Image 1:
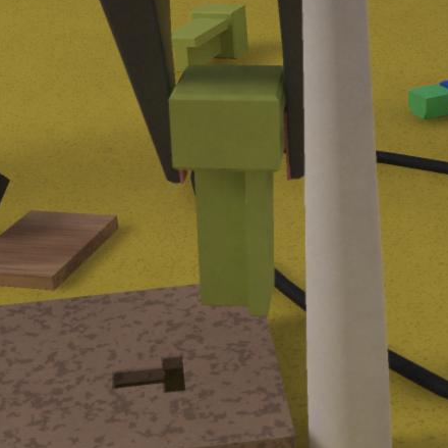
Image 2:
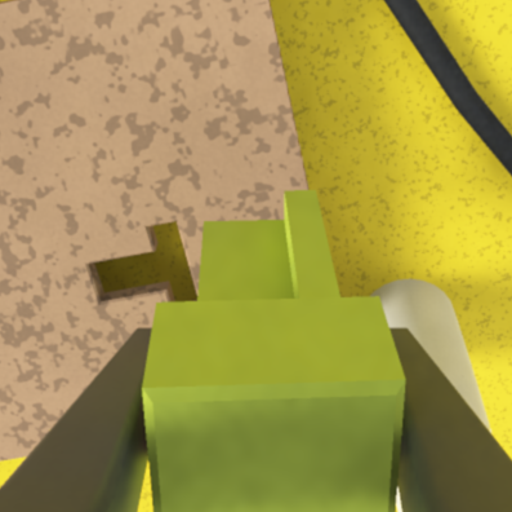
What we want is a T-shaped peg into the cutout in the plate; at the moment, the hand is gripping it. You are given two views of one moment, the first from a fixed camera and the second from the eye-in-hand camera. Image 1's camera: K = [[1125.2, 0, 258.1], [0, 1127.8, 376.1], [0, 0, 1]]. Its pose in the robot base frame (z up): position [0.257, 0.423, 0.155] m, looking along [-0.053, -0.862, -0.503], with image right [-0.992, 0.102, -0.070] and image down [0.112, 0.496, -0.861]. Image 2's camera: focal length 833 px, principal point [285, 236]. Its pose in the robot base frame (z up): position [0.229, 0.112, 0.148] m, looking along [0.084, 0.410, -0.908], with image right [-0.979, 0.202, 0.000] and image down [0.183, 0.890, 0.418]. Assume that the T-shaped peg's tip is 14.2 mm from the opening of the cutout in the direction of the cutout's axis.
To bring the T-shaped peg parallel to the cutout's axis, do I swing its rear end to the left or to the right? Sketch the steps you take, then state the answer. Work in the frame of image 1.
Tip at [237, 299]
50 mm back along its center line: [231, 107]
If it were straight, that would be at [219, 106]
The difference has a component of 10.9 px to the right
At about 4.31 px/mm, that's 10.9 / 4.31 = 2.5 mm
Its rear end leans asin(2.5 / 50) = 3° that way, so its tip points to the left
=> Left

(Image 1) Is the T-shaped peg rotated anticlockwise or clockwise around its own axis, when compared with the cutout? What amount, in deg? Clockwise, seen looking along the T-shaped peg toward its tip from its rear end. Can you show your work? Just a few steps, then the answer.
Across its tip, its midline runs from [204, 298] to [269, 300]
Matched to the cutout, that would run from [204, 302] to [269, 297]
So it's rolled about 12° clockwise
=> Clockwise, 12°

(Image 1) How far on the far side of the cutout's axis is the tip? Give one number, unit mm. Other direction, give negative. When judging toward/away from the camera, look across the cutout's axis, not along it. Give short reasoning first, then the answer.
Image 1: tip at [237, 299], cutout at [148, 375]
Image 2: tip at [259, 241], cutout at [141, 275]
Let g be the gap along the axis, d the offset away from image 1's camera, and s the offset to the right in image 1
s ≈ 24.4 mm
In image 1 it looks 16.0 mm out along the axis: 0.87 g + 0.49 d - 0.02 s = 16.0
In image 2 it looks -11.0 mm out along the axis: 0.48 g - 0.74 d - 0.47 s = -11.0
Solving: g = 14.1 mm, d = 8.5 mm
=> 8.5

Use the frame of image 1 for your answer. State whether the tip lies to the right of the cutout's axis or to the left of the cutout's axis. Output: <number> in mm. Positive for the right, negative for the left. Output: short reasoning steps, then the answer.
Tip at [237, 299], cutout at [148, 375]
Gap along the axis ≈ 14.2 mm
Pushed straight in, it lands at [241, 348]
Its miss has a component of 95.1 px to the right
Scale that way ≈ 3.9 px/mm
Offset = 95.1 / 3.9 = 24.4 mm
=> 24.4

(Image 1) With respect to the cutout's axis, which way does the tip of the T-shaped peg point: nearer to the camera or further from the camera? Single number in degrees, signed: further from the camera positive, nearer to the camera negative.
1
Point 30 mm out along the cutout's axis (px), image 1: [133, 267]
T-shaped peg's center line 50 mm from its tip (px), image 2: [273, 448]
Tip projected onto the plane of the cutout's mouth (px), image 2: [262, 206]

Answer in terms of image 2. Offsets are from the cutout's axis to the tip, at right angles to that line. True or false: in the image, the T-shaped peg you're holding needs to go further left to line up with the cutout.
True

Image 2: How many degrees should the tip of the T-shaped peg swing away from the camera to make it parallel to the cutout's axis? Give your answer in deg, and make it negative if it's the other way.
0
